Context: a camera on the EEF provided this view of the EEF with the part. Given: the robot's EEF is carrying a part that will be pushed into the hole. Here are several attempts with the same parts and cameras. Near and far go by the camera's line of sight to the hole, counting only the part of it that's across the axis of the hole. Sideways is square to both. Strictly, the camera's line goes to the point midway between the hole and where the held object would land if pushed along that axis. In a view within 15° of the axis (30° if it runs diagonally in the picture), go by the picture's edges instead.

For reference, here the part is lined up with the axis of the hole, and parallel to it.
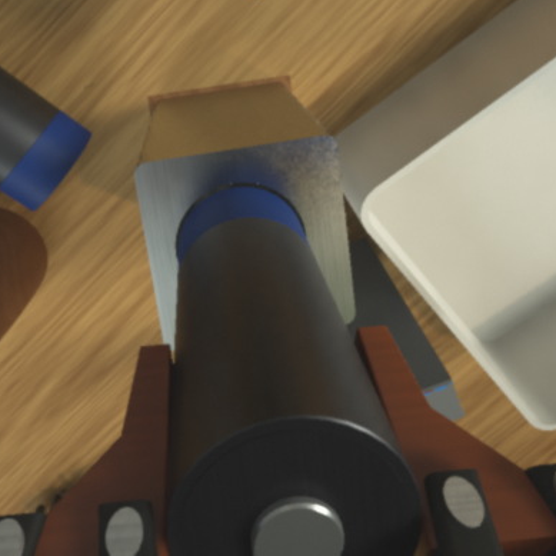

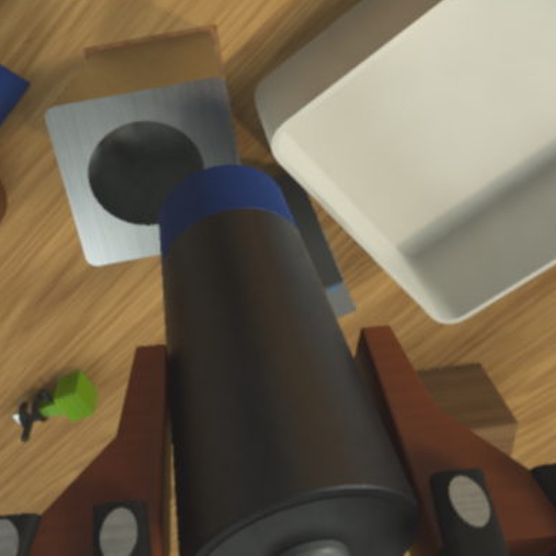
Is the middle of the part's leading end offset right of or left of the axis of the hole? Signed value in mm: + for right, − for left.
+21.2
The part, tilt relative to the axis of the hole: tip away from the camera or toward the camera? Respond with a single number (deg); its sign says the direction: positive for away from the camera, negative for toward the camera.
-8
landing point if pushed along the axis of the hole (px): x=217, y=174

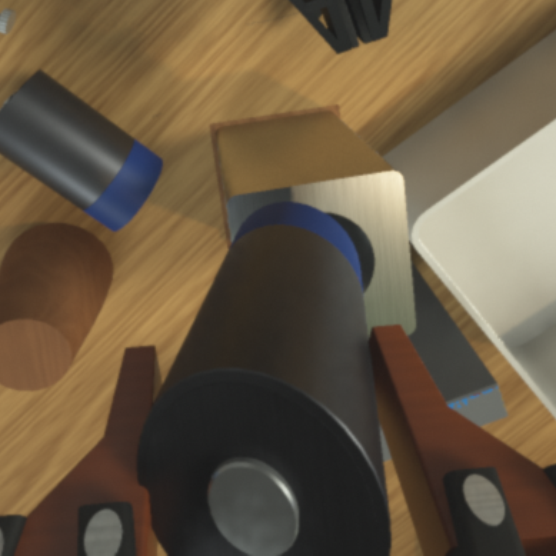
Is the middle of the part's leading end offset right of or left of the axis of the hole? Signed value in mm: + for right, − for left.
-6.1
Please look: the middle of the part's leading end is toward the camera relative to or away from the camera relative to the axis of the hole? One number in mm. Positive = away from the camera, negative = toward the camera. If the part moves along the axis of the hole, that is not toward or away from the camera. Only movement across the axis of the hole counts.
-15.4
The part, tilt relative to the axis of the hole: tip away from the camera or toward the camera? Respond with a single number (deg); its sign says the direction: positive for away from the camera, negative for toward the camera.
+14
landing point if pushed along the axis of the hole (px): x=281, y=230

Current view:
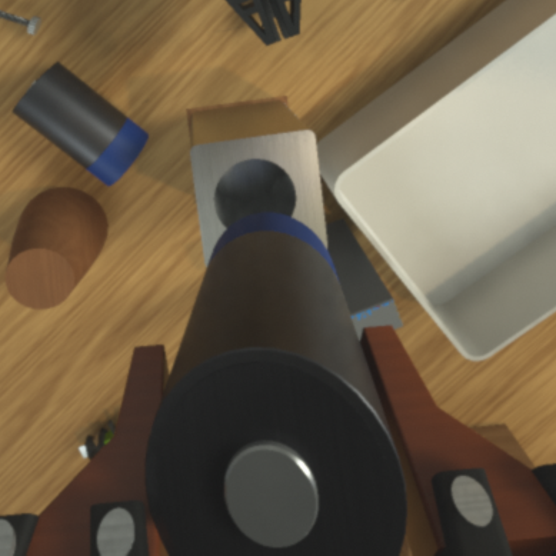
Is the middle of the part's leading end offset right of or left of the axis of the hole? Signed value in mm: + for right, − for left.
-2.7
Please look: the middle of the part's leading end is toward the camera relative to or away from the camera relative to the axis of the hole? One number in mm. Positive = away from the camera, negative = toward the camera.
-10.8
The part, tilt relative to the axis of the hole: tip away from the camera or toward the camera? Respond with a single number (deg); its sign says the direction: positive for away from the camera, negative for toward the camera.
+12
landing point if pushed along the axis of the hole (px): x=241, y=177

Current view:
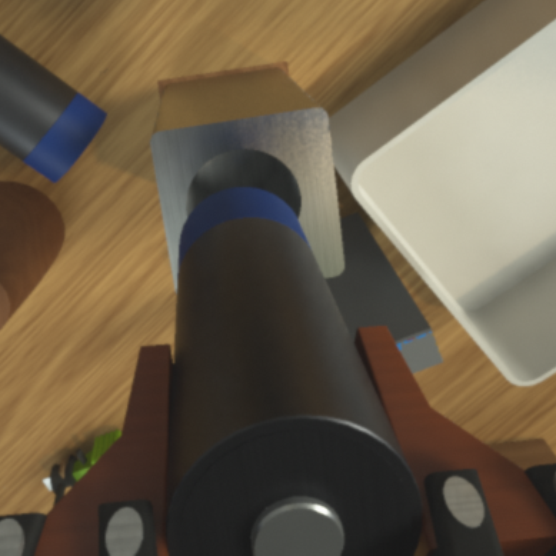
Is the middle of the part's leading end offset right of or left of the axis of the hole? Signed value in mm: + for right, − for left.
-3.1
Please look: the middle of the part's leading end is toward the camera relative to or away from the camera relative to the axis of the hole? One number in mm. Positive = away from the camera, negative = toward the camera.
+2.0
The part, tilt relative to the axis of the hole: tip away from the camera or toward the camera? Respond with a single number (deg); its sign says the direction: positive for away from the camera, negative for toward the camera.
0
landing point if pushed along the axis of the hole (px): x=235, y=212

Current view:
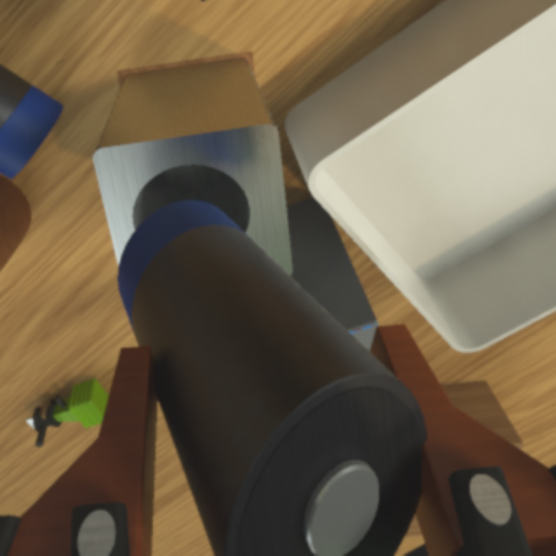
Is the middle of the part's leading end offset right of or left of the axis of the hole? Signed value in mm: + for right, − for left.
-3.0
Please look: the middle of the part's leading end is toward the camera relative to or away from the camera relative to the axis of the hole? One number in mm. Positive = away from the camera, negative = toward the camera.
+0.3
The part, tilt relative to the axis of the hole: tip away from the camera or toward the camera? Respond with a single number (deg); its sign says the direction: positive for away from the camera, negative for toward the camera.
+13
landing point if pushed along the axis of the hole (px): x=181, y=217

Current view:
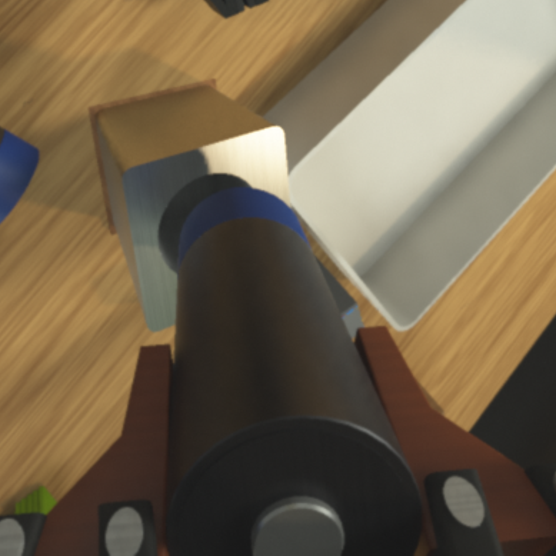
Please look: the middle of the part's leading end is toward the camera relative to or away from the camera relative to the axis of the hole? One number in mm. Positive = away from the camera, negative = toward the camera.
-5.8
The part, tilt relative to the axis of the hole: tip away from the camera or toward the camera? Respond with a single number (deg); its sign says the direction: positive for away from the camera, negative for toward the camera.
+11
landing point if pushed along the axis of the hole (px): x=211, y=206

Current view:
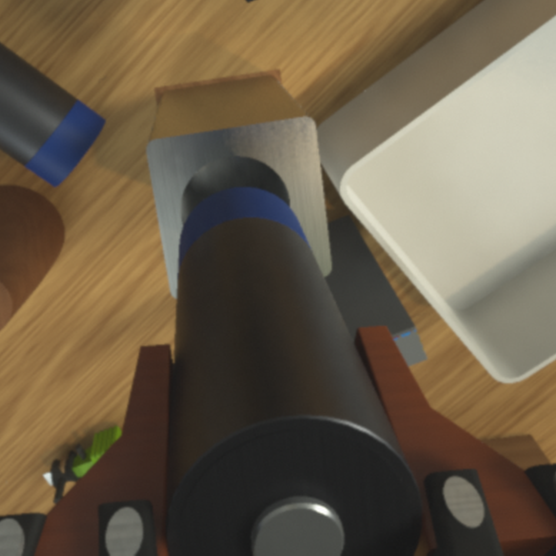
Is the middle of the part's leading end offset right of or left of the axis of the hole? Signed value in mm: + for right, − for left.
-0.3
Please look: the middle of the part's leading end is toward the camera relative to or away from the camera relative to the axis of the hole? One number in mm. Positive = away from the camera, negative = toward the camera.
-2.2
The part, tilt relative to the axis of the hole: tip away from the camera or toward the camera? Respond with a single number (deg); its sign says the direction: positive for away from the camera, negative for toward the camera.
0
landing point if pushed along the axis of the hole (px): x=233, y=202
